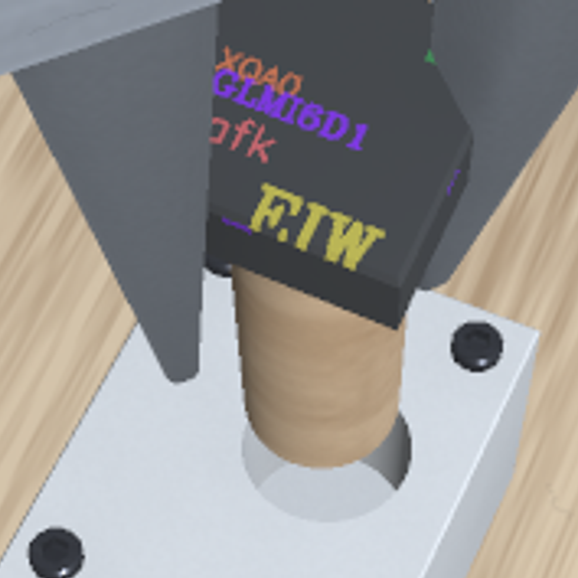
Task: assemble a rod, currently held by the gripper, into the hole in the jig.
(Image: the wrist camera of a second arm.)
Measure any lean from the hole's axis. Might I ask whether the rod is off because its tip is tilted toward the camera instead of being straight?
No

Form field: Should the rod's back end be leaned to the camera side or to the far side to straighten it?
The back end should be leaned 7° to the far side.

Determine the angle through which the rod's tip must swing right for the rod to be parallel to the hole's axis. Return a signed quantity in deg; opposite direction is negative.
0

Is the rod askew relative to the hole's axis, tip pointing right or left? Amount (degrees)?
0 degrees

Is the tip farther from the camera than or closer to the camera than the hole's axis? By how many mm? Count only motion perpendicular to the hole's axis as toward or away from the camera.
farther, 1.0 mm

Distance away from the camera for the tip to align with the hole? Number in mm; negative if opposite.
-1.0

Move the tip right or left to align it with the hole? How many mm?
right, 0.6 mm

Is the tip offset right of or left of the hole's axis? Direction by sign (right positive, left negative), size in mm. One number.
-0.6
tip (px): (321, 396)
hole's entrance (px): (327, 447)
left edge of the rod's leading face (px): (243, 395)
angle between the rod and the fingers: 3 degrees
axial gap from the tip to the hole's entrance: 8.3 mm
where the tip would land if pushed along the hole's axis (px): (321, 439)
